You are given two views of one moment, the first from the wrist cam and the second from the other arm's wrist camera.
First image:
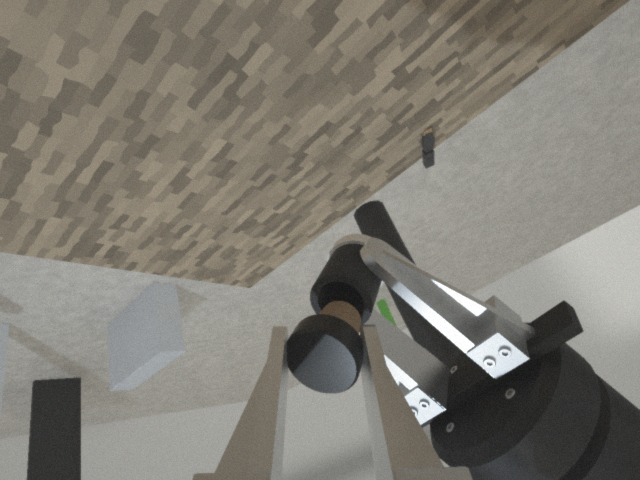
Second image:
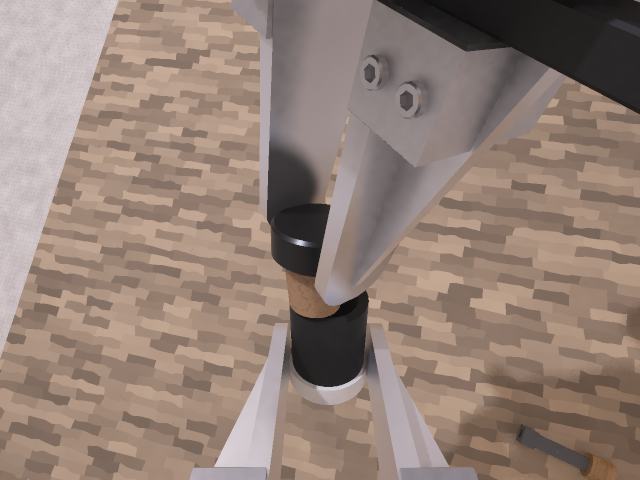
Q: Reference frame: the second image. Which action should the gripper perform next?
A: Tilt the held stopper's rear end 3 deg left and 2 deg closer to the camera, pivoting on its leading end. Shift the held stopper 5 mm right and 5 mm farther from the camera. Then guide it straight in.

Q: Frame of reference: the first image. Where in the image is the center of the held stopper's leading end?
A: (341, 318)

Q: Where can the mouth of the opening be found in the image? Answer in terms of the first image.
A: (340, 302)

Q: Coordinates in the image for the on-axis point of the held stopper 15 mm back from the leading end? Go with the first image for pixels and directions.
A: (331, 339)

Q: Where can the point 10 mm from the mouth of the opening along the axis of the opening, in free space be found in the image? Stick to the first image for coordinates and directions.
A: (334, 316)

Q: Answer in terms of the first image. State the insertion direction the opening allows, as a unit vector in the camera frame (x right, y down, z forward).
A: [0.30, -0.42, 0.85]

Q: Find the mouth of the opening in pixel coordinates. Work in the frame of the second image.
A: (328, 297)

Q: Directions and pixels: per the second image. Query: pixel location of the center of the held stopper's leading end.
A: (314, 301)

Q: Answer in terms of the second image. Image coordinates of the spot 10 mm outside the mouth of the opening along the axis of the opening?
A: (329, 273)

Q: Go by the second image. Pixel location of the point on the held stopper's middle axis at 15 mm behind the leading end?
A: (316, 263)

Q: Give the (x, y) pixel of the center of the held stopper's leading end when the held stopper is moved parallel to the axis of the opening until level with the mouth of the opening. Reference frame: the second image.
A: (314, 305)

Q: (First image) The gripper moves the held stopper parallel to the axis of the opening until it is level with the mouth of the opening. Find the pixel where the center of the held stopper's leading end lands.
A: (342, 315)

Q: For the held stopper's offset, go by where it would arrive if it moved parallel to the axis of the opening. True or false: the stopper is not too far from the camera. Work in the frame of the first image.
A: False

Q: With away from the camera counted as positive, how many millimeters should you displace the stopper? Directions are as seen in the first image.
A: -6 mm
